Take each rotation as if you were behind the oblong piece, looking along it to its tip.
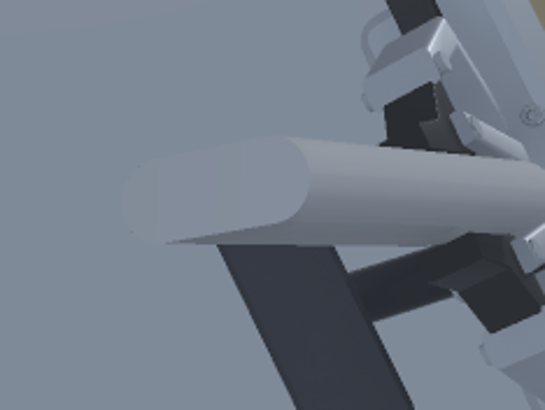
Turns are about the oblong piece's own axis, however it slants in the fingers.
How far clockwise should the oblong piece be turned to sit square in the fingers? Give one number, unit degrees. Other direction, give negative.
17

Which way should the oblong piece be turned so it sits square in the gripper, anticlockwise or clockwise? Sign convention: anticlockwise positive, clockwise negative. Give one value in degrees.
-17
